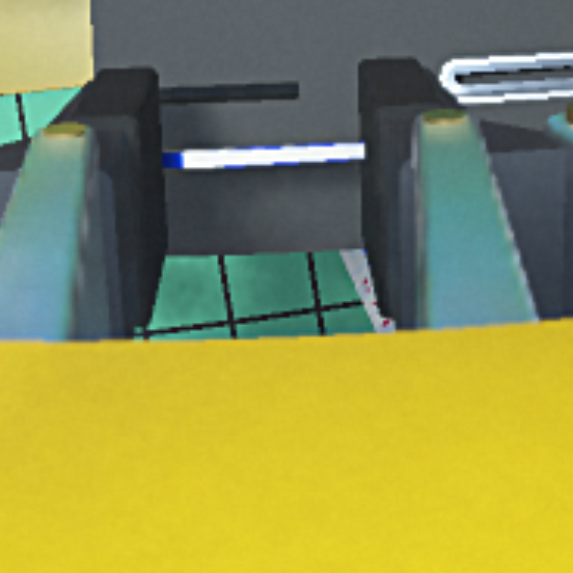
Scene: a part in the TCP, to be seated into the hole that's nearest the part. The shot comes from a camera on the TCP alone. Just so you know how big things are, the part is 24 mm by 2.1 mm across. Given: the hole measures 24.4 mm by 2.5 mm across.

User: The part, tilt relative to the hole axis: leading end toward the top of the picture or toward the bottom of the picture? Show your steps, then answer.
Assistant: Leading end at (219, 155)
30 mm back along its center line: (271, 155)
If it were straight, that would be at (204, 183)
The difference has a component of 26.7 px toward the top of the picture
At about 7.8 px/mm, that's 26.7 / 7.8 = 3.4 mm
Its rear end leans asin(3.4 / 30) = 7° that way, so its leading end points toward the bottom of the picture
So: Down
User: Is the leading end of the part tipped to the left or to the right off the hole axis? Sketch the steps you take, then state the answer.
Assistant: Leading end at (219, 155)
30 mm back along its center line: (271, 155)
If it were straight, that would be at (204, 183)
The difference has a component of 66.9 px to the right
At about 7.91 px/mm, that's 66.9 / 7.91 = 8.5 mm
Its rear end leans asin(8.5 / 30) = 16° that way, so its leading end points to the left
So: Left
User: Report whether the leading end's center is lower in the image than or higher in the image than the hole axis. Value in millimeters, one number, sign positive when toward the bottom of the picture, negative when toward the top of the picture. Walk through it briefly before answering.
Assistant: Leading end at (219, 155), hole at (219, 94)
Gap along the axis ≈ 5.7 mm
Pushed straight in, it lands at (222, 151)
Its miss has a component of 57.3 px toward the bottom of the picture
Scale that way ≈ 6.43 px/mm
Offset = 57.3 / 6.43 = 8.9 mm
So: 8.9
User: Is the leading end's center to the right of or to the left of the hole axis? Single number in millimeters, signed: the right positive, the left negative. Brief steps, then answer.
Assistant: Leading end at (219, 155), hole at (219, 94)
Gap along the axis ≈ 5.7 mm
Pushed straight in, it lands at (222, 151)
Its miss has a component of 3.1 px to the right
Scale that way ≈ 6.47 px/mm
Offset = 3.1 / 6.47 = 0.5 mm
So: 0.5
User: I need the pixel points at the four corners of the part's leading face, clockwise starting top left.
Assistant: (140, 152), (296, 144), (297, 158), (141, 166)
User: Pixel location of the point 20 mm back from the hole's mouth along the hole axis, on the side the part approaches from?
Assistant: (209, 104)
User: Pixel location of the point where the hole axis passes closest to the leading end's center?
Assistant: (216, 96)
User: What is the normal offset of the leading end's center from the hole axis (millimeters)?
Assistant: 8.9 mm
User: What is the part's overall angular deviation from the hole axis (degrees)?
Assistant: 18°
